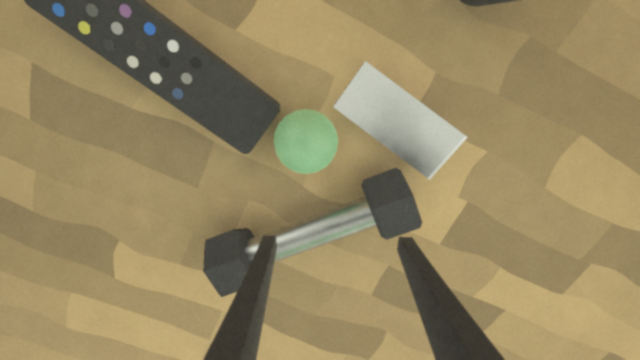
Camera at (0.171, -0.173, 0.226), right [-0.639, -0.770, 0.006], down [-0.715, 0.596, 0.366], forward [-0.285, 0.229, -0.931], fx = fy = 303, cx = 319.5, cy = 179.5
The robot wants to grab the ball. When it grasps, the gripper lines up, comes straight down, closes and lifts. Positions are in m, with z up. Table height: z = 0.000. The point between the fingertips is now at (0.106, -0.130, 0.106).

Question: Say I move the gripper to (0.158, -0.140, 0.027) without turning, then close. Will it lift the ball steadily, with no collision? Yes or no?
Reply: No

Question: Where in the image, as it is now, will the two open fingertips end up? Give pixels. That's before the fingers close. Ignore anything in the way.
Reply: (250, 112) and (336, 113)

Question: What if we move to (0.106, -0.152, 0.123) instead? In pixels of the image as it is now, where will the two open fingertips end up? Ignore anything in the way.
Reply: (312, 235) and (454, 237)

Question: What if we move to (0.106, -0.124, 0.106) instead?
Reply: (267, 248) and (388, 249)

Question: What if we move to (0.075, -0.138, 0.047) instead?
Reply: (328, 215) and (412, 216)

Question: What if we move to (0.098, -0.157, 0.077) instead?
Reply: (330, 194) and (434, 195)

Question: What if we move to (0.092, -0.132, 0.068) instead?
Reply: (304, 219) and (399, 220)

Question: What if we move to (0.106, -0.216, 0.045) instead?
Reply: (399, 101) and (494, 103)

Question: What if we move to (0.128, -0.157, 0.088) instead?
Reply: (291, 157) and (409, 158)

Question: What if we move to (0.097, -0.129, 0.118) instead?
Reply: (285, 271) and (414, 272)
